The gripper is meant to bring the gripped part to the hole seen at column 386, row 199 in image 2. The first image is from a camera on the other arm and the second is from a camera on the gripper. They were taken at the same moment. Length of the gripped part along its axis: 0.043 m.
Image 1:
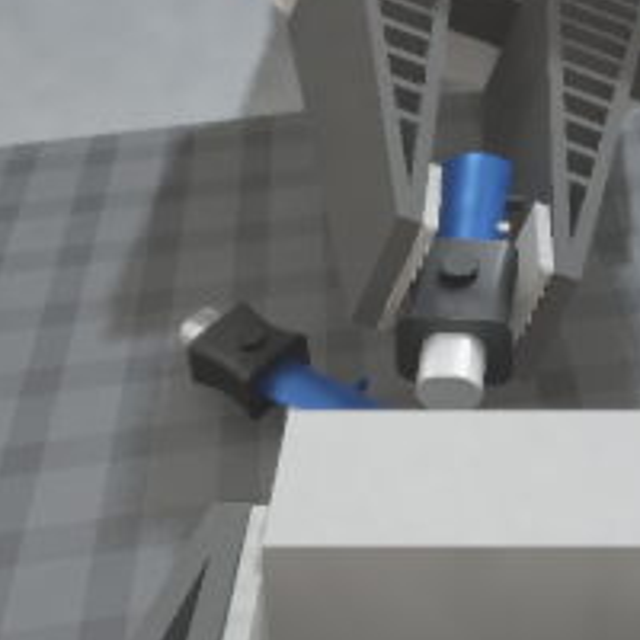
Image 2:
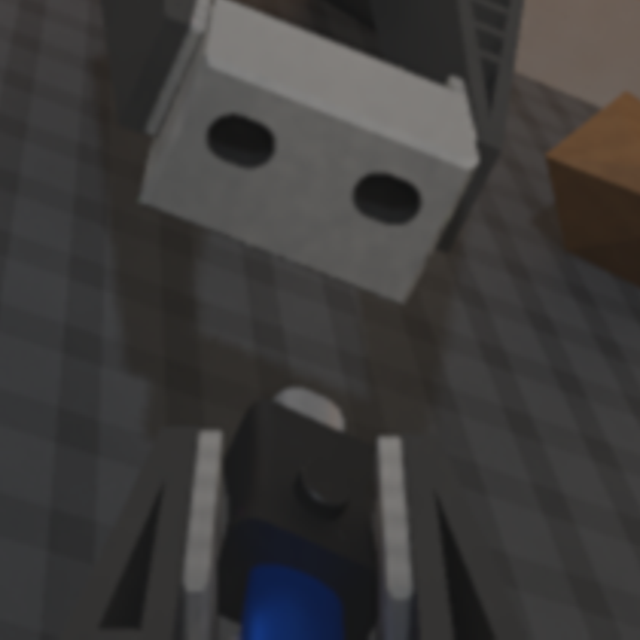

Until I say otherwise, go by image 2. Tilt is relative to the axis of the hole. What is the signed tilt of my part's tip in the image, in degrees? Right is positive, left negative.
2°
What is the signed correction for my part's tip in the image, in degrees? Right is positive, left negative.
-2°
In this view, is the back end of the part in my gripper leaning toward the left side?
Yes
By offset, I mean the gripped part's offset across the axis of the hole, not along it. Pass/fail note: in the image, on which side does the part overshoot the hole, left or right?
Left
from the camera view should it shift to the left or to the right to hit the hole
to the right
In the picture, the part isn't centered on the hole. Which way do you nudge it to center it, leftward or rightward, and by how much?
Rightward, 10 mm
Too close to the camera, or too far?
Too far.
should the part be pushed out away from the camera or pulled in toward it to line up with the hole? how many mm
pulled in toward the camera, 7 mm
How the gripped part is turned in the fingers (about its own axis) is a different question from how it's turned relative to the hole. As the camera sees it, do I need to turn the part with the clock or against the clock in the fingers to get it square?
against
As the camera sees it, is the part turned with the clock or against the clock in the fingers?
with
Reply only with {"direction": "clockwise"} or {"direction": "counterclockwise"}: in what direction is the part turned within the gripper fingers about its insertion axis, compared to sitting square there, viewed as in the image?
{"direction": "clockwise"}
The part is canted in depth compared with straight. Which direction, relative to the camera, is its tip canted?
Away from the camera
